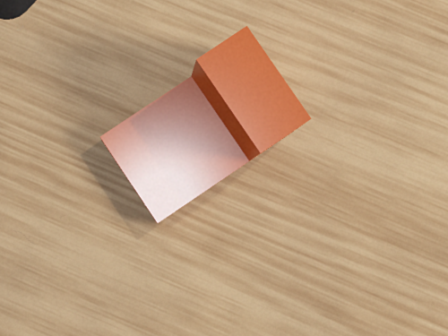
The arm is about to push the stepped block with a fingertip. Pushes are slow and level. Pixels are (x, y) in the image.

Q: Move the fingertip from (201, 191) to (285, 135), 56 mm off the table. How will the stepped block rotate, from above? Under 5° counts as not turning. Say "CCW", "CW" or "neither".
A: CCW
